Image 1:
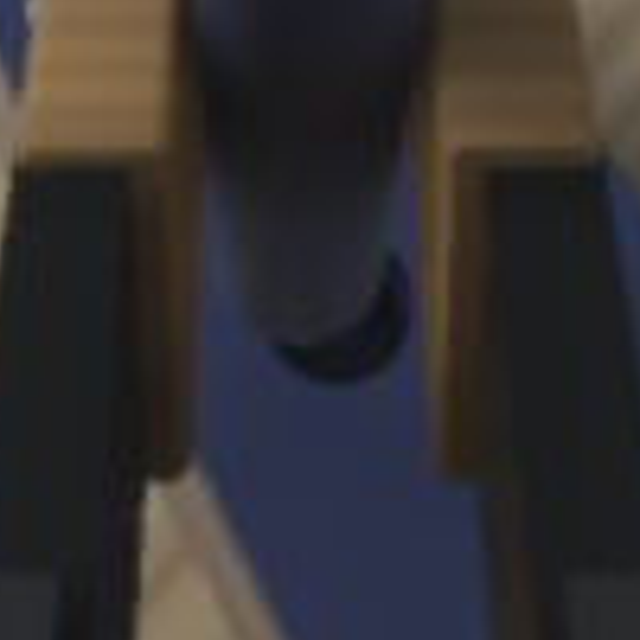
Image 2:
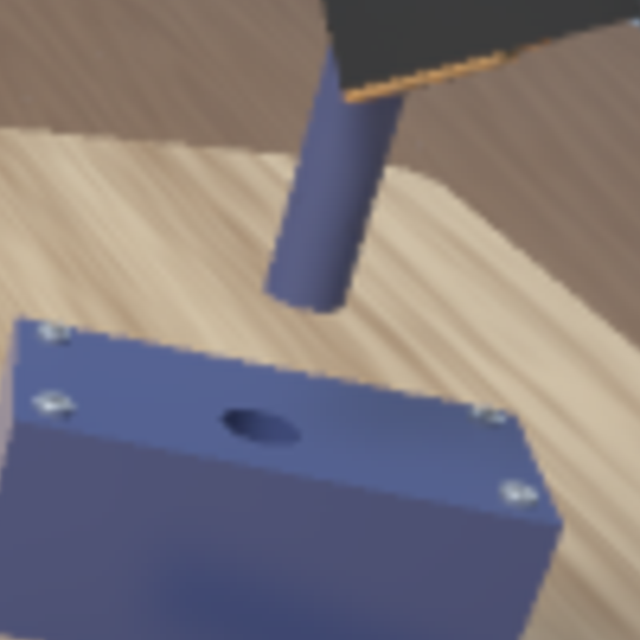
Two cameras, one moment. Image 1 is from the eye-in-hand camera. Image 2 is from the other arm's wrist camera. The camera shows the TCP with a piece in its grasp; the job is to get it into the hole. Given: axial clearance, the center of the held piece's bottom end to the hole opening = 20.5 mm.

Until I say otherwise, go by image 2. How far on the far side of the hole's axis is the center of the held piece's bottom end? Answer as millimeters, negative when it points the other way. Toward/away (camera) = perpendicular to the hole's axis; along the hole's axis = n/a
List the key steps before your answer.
Lower end at [304, 296], hole at [261, 427]
Gap along the axis ≈ 20.5 mm
Pushed straight in, it lands at [261, 435]
Its miss has a component of 8.1 px to the near side
Scale that way ≈ 2.83 px/mm
Offset = 8.1 / 2.83 = 2.9 mm
So: -2.9

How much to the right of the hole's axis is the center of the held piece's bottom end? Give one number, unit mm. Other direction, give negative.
0.4
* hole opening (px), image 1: [336, 302]
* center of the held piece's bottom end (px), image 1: [299, 255]
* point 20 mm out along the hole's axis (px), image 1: [339, 236]
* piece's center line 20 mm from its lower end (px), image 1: [302, 165]
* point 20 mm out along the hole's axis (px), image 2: [301, 292]
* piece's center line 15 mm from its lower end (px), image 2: [334, 187]
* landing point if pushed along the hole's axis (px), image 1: [300, 321]

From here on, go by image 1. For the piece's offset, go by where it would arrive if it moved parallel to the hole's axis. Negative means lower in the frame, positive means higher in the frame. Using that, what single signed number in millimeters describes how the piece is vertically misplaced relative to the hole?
-1.3 mm
